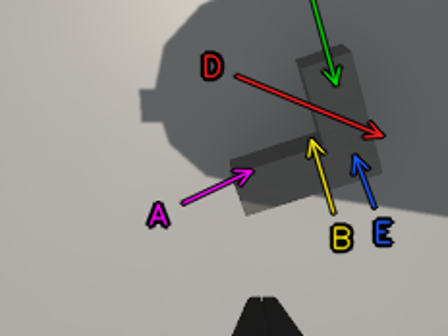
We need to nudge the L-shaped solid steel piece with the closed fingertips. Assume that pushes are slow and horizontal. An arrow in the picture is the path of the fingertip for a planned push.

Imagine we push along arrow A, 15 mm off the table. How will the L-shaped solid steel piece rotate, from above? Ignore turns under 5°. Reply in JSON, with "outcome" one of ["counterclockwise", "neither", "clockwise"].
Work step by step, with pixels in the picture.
The push goes from [183, 203] to [251, 171].
In the picture, it goes mostly right.
The center of mass is at [313, 141].
The push's line passes through the center of mass.
Pushing right, through the center of mass, slides it with almost no turn.
Answer: {"outcome": "neither"}
